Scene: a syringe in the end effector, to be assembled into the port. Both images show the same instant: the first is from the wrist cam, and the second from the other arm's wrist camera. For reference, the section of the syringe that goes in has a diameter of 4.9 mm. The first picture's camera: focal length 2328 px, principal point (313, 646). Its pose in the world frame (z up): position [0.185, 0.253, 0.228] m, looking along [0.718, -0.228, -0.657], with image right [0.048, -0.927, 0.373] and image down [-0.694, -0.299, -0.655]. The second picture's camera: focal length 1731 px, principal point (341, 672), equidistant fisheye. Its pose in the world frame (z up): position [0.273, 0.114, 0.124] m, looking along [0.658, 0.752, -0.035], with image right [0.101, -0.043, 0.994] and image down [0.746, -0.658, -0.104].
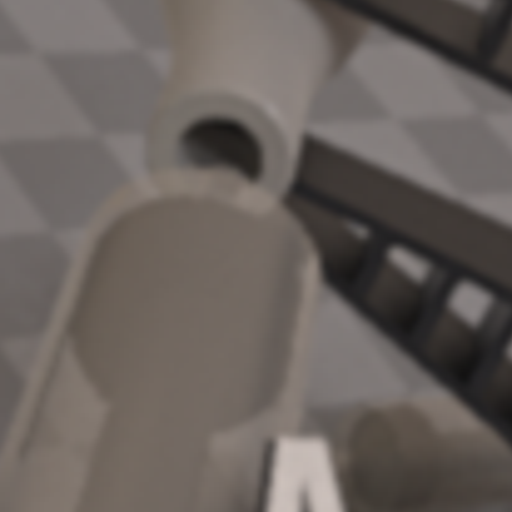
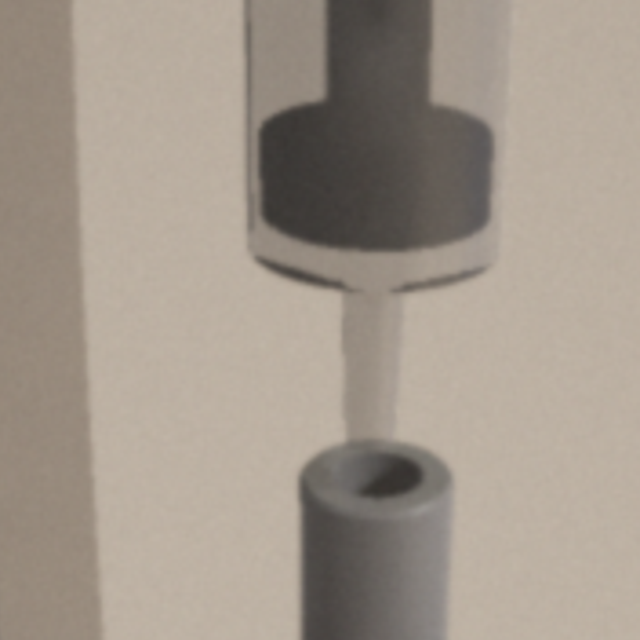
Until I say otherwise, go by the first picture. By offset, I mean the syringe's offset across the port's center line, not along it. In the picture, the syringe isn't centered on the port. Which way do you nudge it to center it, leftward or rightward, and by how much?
Leftward, 1.0 mm

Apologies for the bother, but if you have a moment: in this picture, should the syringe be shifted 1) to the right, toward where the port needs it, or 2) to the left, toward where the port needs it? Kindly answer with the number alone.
2

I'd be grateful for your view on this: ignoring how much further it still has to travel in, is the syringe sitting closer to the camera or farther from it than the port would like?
farther
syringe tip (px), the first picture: (223, 189)
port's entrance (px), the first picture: (219, 158)
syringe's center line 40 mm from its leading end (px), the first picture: (155, 438)
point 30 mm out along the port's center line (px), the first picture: (171, 331)
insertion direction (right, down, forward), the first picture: [0.09, -0.59, 0.80]
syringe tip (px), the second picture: (370, 440)
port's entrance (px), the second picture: (377, 474)
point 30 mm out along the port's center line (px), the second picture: (382, 114)
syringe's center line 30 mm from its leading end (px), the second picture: (377, 70)
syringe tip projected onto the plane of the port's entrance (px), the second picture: (369, 481)
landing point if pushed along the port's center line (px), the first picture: (228, 169)
